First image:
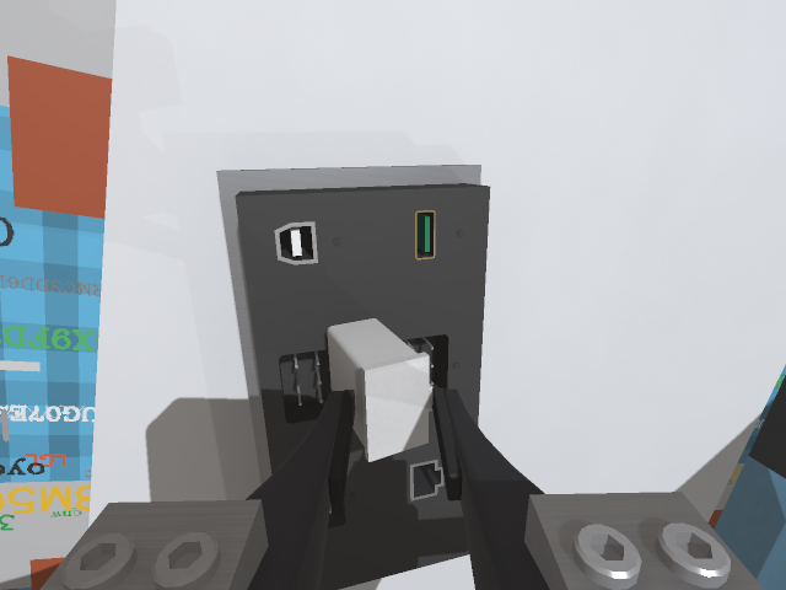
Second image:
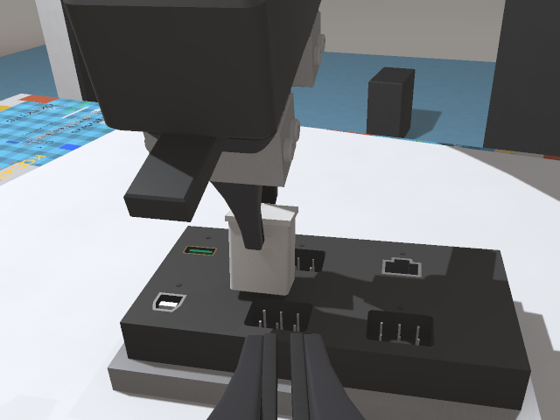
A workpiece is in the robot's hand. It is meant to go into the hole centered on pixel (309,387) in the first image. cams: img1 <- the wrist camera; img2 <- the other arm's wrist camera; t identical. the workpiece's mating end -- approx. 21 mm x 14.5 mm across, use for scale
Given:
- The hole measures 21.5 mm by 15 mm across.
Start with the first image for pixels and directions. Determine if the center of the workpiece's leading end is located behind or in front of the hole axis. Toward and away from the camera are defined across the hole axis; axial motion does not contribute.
in front

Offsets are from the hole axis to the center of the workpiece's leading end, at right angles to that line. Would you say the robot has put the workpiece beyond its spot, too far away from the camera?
No

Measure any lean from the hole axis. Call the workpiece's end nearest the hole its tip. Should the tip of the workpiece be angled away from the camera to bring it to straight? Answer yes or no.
yes

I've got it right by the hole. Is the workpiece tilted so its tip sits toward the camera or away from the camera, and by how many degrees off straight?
Tip toward the camera, 2°

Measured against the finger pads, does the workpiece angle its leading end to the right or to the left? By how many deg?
left, 25 degrees

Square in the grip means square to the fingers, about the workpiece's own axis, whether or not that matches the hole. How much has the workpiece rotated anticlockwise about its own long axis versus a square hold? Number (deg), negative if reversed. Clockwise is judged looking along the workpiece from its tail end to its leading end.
0
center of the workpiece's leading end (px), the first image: (354, 357)
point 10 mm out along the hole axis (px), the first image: (312, 406)
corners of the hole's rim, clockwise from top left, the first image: (277, 355), (333, 348), (338, 415), (285, 424)
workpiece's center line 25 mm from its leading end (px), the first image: (392, 402)
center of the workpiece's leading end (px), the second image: (263, 284)
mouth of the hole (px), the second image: (278, 314)
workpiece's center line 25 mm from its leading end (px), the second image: (262, 219)
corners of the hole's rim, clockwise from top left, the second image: (254, 297), (313, 303), (306, 332), (242, 325)
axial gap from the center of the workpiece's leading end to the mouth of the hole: 2 mm
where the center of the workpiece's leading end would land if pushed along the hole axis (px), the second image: (263, 289)
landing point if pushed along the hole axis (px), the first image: (353, 353)
